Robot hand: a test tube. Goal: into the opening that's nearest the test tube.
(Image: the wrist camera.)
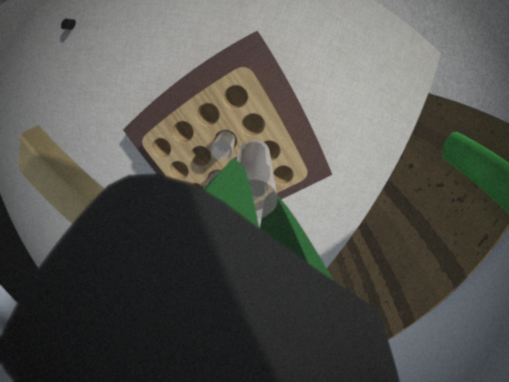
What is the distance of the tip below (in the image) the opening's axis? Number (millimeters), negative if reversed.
-1.5

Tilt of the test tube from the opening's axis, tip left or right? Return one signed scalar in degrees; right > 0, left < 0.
0

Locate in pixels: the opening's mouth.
(253, 124)

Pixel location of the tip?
(253, 153)

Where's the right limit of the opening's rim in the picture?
(264, 124)

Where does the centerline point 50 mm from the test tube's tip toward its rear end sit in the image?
(253, 193)

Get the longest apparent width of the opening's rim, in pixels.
23 px

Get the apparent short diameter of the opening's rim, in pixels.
22 px

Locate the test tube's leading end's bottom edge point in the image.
(253, 166)

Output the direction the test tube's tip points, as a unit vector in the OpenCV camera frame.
[0.00, -0.53, 0.85]

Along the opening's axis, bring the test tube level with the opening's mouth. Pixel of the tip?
(254, 123)
